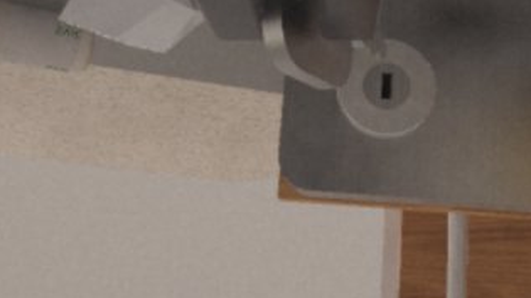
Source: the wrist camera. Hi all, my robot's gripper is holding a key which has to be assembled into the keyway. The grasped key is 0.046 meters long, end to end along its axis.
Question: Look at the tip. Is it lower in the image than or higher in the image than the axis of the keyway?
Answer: lower
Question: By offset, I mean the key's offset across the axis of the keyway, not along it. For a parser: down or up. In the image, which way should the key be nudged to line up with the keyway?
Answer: up
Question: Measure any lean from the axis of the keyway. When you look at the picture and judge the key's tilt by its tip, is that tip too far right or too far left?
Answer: The tip is too far right.
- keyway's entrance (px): (386, 86)
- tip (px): (381, 51)
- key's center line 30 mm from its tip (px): (316, 9)
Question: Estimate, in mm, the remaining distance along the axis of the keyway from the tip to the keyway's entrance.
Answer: Unclear when looking along the axis: roughly 38 to 59 mm. A side view would settle it.
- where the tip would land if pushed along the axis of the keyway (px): (371, 95)
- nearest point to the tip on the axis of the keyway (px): (399, 40)
